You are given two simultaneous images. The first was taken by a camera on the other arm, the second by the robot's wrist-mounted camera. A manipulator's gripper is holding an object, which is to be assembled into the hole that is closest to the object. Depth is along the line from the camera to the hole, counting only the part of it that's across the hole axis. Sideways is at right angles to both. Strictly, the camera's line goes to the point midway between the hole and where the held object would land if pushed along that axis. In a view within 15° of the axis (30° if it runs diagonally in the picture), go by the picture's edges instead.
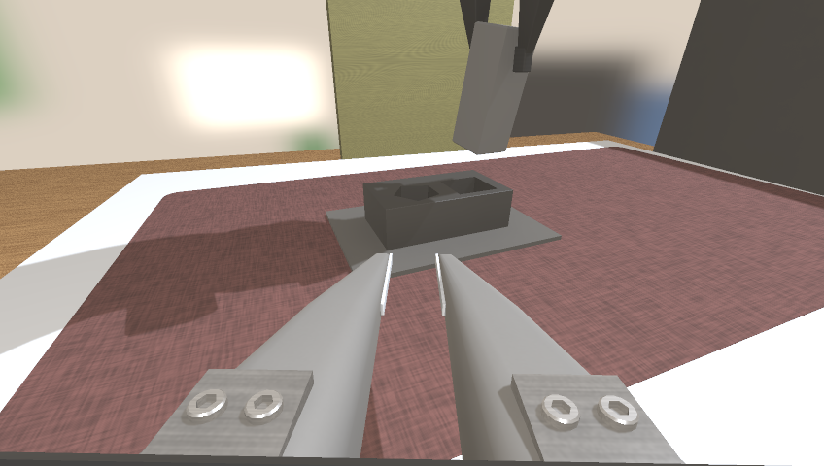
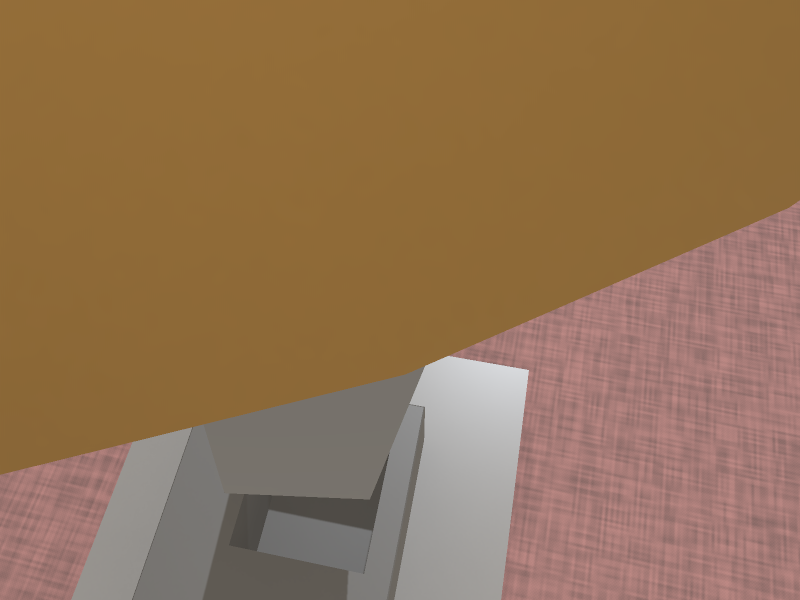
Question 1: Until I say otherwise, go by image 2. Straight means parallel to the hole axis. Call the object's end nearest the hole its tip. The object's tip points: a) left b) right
a
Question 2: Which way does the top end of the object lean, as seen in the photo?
Right
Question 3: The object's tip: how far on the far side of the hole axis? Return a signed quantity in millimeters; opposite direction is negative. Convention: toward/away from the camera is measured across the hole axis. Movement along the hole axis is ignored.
4.7
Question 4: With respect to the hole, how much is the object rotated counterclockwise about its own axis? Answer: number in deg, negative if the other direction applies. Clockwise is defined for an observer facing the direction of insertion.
10.6
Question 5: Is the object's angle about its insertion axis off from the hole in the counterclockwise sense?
Yes.
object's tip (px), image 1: (478, 147)
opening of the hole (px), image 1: (467, 184)
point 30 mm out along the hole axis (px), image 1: (470, 147)
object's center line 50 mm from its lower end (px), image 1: (495, 77)
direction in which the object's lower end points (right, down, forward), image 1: [-0.12, 0.83, 0.55]
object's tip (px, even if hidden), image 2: (303, 429)
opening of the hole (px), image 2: (313, 489)
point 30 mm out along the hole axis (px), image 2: (294, 458)
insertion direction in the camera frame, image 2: [0.02, 0.47, 0.88]
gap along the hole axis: 29.7 mm
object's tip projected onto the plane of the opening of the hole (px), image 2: (321, 463)
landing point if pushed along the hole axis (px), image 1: (475, 184)
